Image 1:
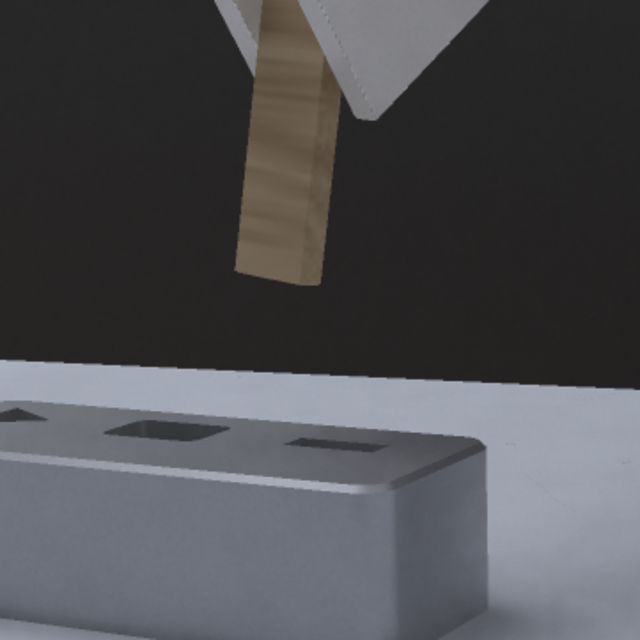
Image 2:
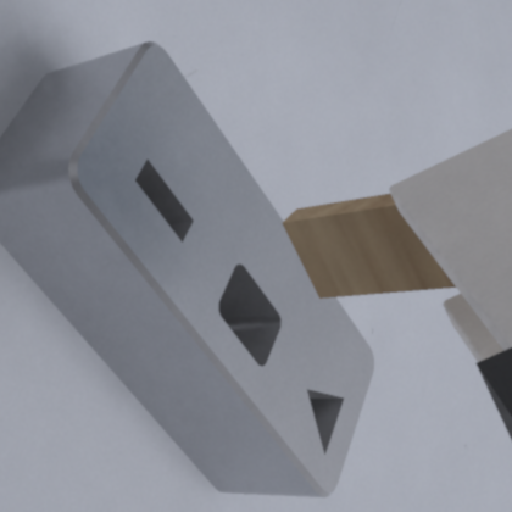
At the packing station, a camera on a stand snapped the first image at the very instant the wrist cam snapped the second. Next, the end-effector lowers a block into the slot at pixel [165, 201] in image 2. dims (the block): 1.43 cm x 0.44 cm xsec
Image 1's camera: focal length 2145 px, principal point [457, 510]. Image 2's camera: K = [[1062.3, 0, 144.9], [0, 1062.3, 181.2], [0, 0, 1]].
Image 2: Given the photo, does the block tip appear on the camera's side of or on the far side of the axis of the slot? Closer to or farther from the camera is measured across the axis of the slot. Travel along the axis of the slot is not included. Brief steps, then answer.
Image 2: tip at [306, 254], slot at [165, 201]
Image 1: tip at [277, 279], slot at [336, 445]
Let g be the gap along the axis, d the offset away from image 2's camera, and s the offset downward in image 2
s ≈ 12.3 mm
In image 2 it looks 20.8 mm out along the axis: 0.77 g + 0.63 d - 0.03 s = 20.8
In image 1 it looks -8.1 mm across the axis (right is positive): -0.94 d - 0.33 s = -8.1
Solving: g = 24.0 mm, d = 4.3 mm
Answer: far side

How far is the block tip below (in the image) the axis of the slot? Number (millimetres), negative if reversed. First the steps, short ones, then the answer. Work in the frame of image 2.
Tip at [306, 254], slot at [165, 201]
Gap along the axis ≈ 23.8 mm
Pushed straight in, it lands at [191, 268]
Its miss has a component of 70.8 px down in the image
Scale that way ≈ 5.76 px/mm
Offset = 70.8 / 5.76 = 12.3 mm
Answer: 12.3

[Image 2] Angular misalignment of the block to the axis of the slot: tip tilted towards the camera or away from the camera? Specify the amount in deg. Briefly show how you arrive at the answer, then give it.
If it were straight, the block would be seen about 58° from end-on
It's seen about 49° from end-on
Its back end leans 58 - 49 = 9° towards the camera, so its tip points away from the camera
Answer: away, 9 degrees

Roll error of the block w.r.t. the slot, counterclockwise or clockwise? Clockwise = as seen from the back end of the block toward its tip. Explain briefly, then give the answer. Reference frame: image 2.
Across its tip, its midline runs from [287, 216] to [324, 291]
Matched to the slot, that would run from [281, 223] to [330, 283]
So it's rolled about 16° clockwise
Answer: clockwise
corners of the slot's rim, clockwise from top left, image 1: [282, 444], [301, 437], [390, 445], [372, 452]
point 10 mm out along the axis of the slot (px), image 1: [334, 379]
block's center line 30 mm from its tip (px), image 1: [298, 77]
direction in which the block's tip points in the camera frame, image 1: [-0.12, 0.98, 0.18]
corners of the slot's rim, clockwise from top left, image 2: [147, 158], [193, 220], [182, 242], [134, 180]
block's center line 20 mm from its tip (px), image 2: [410, 241]
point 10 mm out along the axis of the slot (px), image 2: [210, 192]
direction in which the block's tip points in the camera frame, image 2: [-0.65, 0.14, 0.75]
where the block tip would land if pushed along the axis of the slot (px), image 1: [282, 433]

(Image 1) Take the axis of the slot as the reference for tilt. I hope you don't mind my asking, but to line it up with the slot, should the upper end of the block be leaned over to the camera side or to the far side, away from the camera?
Camera side

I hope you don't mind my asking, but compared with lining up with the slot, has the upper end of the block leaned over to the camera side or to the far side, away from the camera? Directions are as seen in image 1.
Far side
